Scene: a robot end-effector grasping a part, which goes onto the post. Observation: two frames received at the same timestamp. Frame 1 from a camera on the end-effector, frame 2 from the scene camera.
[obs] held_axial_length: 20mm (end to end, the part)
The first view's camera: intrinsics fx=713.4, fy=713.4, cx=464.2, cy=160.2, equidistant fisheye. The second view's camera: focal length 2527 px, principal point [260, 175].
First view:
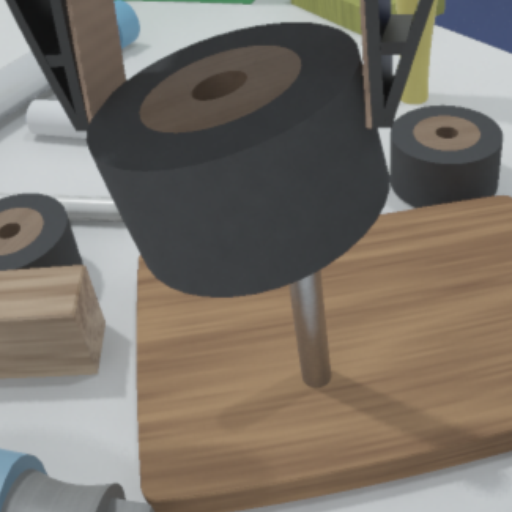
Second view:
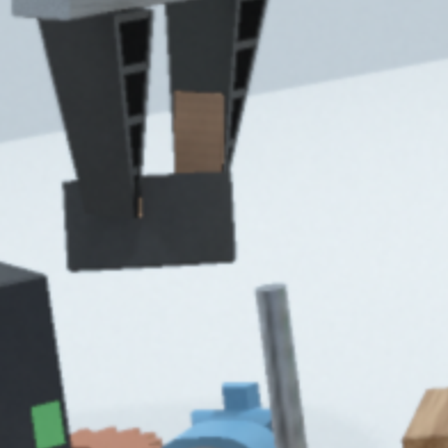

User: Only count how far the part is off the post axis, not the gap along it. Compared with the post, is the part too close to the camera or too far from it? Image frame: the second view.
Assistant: Too far

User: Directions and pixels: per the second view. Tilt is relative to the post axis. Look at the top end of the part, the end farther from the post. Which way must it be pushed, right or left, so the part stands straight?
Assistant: Left

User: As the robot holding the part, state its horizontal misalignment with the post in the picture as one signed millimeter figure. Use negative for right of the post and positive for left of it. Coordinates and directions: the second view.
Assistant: +25.2 mm

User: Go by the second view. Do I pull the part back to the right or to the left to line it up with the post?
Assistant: right

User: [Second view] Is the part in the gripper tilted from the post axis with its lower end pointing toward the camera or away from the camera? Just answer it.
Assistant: toward

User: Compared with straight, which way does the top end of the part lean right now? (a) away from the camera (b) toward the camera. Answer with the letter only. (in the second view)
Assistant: a
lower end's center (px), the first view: [263, 207]
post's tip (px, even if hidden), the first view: [291, 139]
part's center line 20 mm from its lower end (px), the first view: [219, 87]
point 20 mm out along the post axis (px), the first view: [284, 36]
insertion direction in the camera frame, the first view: [-0.06, 0.83, 0.55]
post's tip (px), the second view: [270, 287]
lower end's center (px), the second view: [152, 267]
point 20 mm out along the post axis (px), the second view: [259, 198]
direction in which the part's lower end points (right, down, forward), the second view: [0.06, 1.00, -0.03]
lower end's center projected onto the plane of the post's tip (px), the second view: [155, 291]
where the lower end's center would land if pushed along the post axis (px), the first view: [267, 237]

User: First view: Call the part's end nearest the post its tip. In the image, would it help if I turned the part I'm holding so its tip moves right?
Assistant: No
